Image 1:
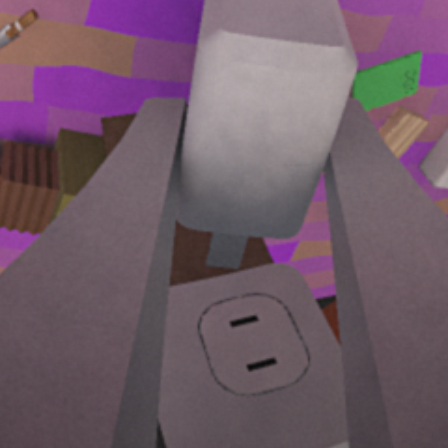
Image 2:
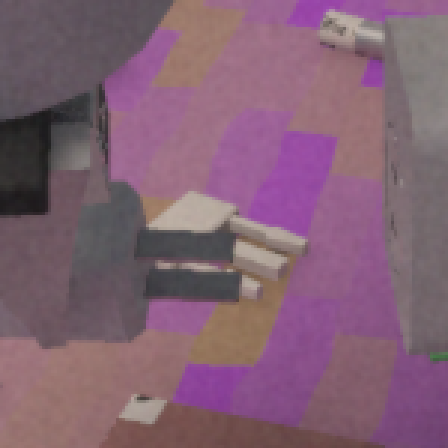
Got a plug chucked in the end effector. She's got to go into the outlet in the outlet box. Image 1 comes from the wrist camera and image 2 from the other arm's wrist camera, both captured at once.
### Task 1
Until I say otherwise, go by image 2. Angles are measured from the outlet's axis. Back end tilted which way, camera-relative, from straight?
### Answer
Away from the camera.
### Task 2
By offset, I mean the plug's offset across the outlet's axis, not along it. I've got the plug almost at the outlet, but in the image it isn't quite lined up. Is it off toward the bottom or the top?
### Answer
bottom
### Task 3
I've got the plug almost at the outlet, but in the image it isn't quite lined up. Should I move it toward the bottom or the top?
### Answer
top
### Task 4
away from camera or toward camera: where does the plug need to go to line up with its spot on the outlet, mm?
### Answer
toward camera, 4.8 mm
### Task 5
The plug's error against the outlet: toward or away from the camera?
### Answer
Away
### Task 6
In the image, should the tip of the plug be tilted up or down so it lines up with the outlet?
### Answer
up
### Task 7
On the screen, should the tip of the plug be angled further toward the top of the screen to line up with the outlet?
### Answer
Yes
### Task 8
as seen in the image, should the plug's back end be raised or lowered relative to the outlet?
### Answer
it should be lowered.
